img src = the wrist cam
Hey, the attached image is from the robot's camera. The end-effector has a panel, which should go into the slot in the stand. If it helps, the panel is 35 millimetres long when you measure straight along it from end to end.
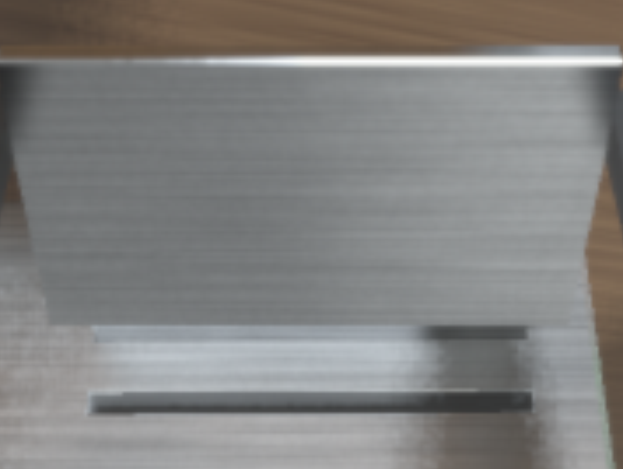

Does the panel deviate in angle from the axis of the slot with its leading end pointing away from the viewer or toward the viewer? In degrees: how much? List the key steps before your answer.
Leading end at [309, 317]
30 mm back along its center line: [309, 99]
If it were straight, that would be at [304, 174]
The difference has a component of 80.7 px away from the viewer
At about 11.17 px/mm, that's 80.7 / 11.17 = 7.2 mm
Its rear end leans asin(7.2 / 30) = 14° that way, so its leading end points toward the viewer
Final answer: Toward, 14 degrees

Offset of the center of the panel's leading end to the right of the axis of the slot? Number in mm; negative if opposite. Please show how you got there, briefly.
Leading end at [309, 317], slot at [310, 401]
Gap along the axis ≈ 25.7 mm
Pushed straight in, it lands at [311, 401]
Its miss has a component of 1.0 px to the right
Scale that way ≈ 8.91 px/mm
Offset = 1.0 / 8.91 = 0.1 mm
Final answer: 0.1

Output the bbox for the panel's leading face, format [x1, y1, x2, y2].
[51, 308, 566, 326]

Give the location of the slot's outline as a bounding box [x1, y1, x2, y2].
[88, 390, 534, 413]

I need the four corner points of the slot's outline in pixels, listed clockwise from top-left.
[90, 392], [532, 390], [534, 411], [88, 413]

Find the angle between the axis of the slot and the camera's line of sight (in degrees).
17 degrees

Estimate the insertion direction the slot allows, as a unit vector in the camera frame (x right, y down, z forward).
[0.01, 0.60, 0.80]

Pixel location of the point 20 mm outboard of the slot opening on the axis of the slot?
[308, 338]

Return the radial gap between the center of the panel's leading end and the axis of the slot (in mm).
0.1 mm
